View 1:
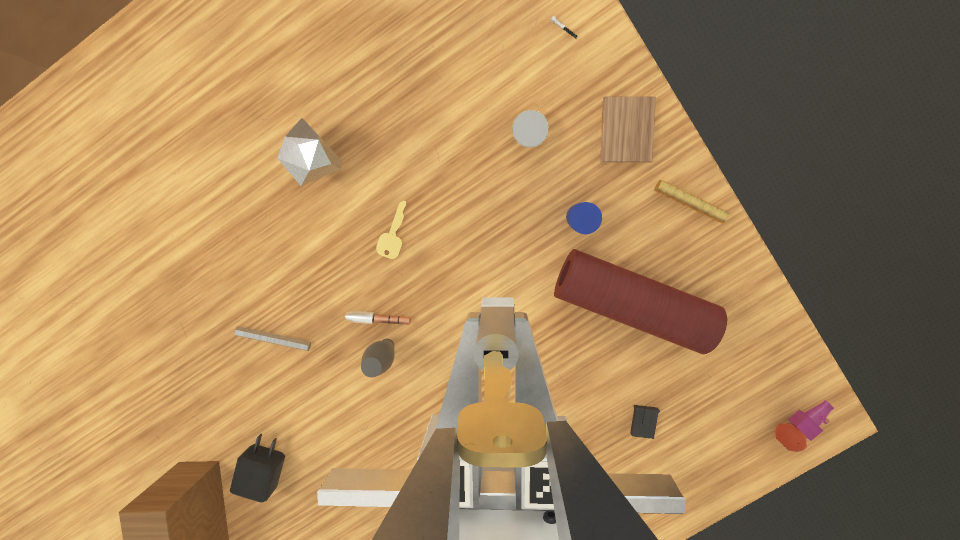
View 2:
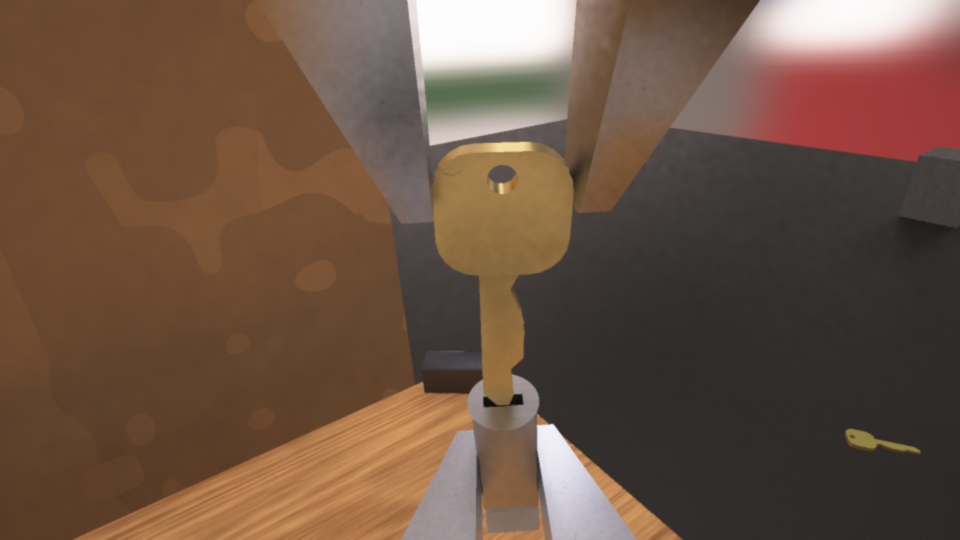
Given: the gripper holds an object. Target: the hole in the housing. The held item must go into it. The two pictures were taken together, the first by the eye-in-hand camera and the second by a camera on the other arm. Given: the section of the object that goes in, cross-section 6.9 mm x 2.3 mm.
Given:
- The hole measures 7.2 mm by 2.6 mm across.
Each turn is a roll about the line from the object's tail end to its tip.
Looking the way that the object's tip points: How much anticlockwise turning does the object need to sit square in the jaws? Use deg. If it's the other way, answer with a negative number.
4

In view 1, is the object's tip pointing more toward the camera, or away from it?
away
